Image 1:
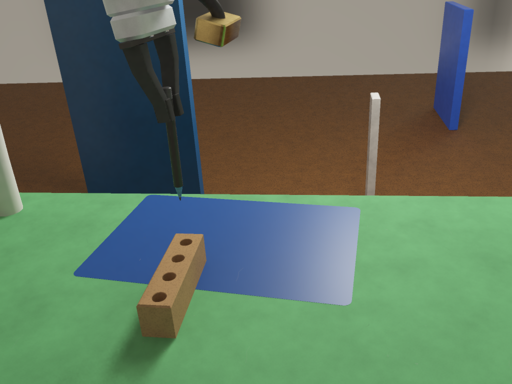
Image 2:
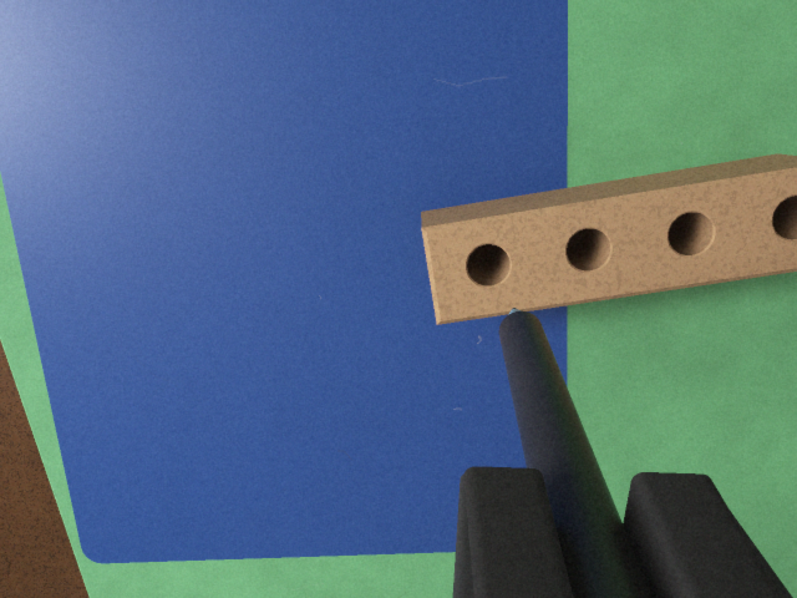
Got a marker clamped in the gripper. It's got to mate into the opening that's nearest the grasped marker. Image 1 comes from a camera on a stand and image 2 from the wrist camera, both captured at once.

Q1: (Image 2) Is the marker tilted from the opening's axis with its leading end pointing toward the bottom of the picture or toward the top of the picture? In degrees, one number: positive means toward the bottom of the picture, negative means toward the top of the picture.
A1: -1
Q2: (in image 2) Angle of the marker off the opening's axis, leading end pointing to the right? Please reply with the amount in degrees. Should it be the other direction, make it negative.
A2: +3
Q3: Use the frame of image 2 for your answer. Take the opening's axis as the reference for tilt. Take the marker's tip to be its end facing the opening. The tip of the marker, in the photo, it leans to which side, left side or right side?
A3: right
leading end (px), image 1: (180, 200)
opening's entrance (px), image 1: (185, 242)
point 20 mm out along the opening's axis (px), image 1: (183, 228)
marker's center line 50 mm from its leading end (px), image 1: (175, 162)
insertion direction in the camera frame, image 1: [0.05, 0.90, 0.44]
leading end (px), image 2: (513, 309)
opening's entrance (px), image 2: (488, 265)
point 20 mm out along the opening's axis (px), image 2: (494, 278)
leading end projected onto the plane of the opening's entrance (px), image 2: (491, 262)
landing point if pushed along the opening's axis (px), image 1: (186, 242)
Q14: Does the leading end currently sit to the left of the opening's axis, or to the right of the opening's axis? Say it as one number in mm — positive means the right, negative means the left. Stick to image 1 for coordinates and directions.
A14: +0.5
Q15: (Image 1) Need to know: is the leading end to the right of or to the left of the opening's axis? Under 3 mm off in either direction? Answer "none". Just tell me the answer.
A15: none
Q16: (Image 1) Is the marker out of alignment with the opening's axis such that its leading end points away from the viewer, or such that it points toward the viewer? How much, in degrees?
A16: toward, 3 deg
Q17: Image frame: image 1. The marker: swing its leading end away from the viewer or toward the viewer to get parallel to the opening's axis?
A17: away
